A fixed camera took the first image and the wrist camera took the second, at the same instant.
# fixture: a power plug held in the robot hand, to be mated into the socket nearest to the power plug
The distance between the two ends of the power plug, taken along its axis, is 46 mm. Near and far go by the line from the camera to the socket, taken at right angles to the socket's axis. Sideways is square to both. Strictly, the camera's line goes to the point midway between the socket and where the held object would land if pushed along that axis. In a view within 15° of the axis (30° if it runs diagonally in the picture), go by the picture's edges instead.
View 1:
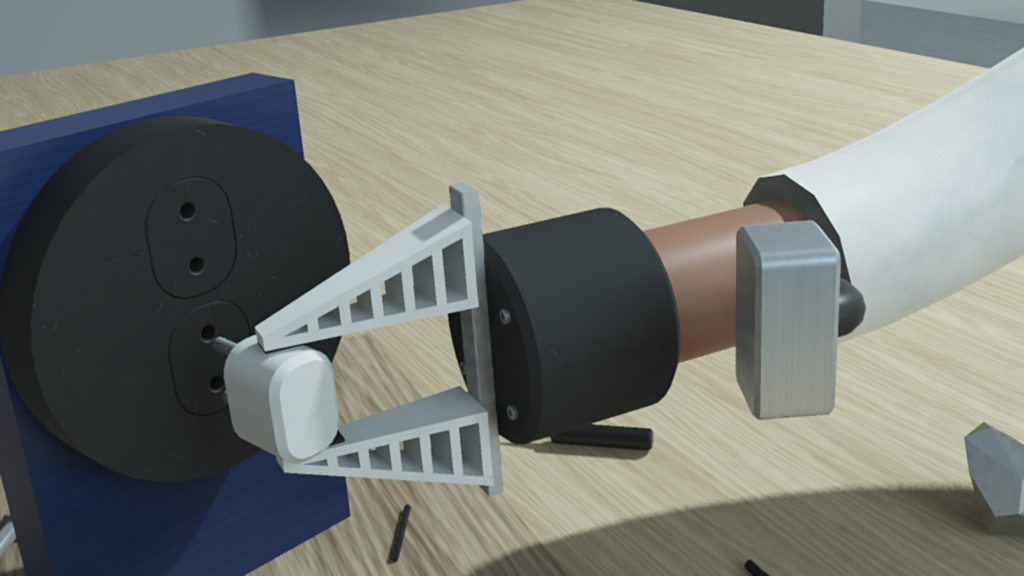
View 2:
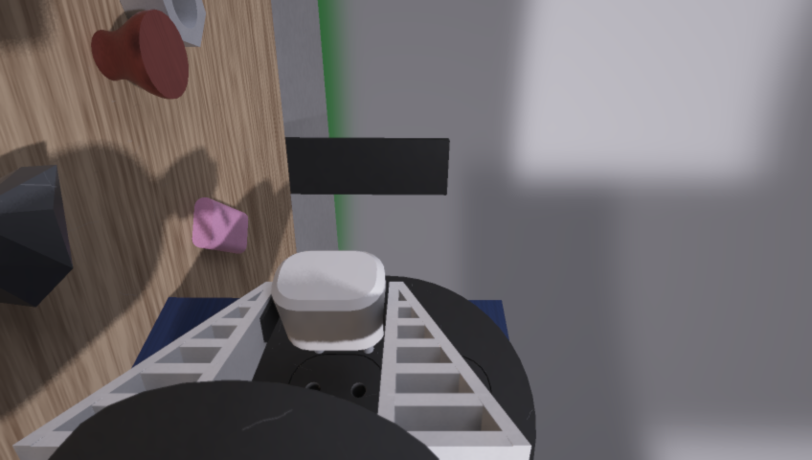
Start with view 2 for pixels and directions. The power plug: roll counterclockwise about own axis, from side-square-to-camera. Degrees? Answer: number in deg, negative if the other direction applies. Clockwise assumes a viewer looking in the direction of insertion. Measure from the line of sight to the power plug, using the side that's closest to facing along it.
-16.9
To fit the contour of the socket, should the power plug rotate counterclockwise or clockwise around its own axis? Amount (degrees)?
Clockwise, 0.6°
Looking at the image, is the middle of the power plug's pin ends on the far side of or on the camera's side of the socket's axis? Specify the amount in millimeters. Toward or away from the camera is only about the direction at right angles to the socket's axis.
Far side, 6 mm
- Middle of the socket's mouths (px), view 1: [213, 358]
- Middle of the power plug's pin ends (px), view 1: [222, 369]
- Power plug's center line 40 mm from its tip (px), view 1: [296, 403]
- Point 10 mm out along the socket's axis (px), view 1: [229, 366]
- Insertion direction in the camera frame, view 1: [-0.73, -0.22, 0.65]
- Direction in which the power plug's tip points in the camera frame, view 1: [-0.73, -0.22, 0.65]
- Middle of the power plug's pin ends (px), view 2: [344, 349]
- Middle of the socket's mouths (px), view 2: [335, 390]
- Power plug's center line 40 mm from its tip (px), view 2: [330, 286]
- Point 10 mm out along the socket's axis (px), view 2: [332, 379]
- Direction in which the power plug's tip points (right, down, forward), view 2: [0.00, 0.71, 0.70]
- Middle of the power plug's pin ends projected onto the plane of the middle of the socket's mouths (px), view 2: [348, 371]
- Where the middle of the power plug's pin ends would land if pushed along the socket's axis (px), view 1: [190, 355]
